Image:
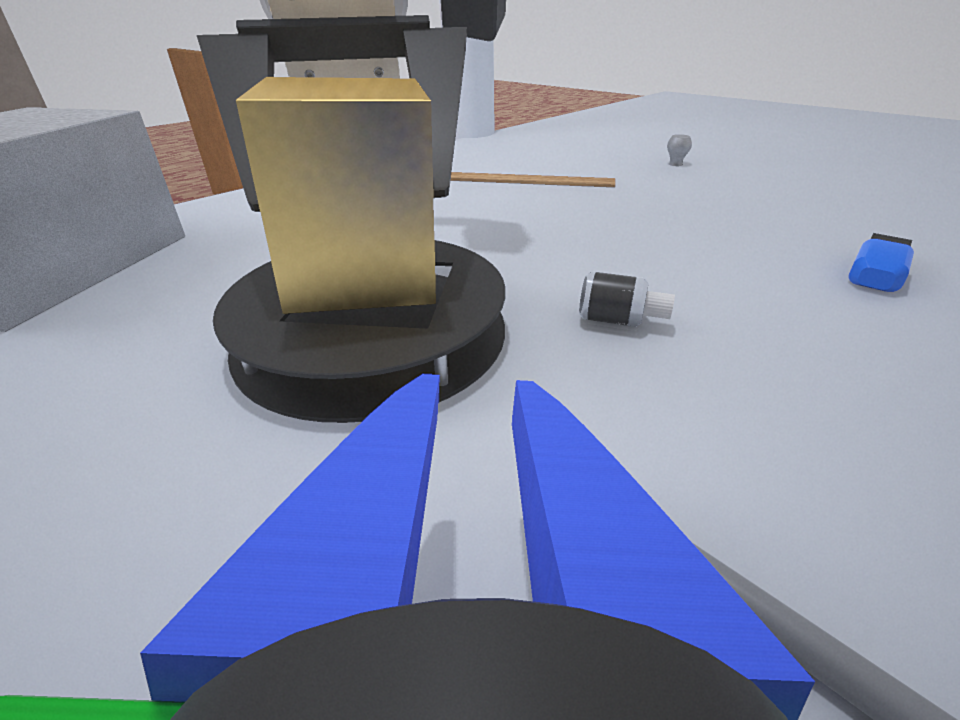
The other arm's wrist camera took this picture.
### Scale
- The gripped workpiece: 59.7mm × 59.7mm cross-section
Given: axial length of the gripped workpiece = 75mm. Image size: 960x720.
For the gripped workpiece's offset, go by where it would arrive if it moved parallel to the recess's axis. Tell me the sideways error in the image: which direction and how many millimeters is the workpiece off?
Left, 4.7 mm
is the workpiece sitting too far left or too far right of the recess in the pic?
too far left
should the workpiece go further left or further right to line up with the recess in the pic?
further right
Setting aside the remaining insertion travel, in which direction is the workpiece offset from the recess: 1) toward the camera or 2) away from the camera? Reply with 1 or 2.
2
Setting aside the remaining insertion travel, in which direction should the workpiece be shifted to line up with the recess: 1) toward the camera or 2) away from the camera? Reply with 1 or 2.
1
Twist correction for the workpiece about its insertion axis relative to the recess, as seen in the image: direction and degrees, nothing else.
clockwise 17.6°
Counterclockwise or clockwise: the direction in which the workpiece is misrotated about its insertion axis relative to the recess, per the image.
counterclockwise
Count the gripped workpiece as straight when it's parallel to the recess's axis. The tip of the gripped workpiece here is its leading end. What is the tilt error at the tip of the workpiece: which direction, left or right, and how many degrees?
Left, 2.7°
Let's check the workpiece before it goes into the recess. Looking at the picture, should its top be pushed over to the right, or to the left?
Left
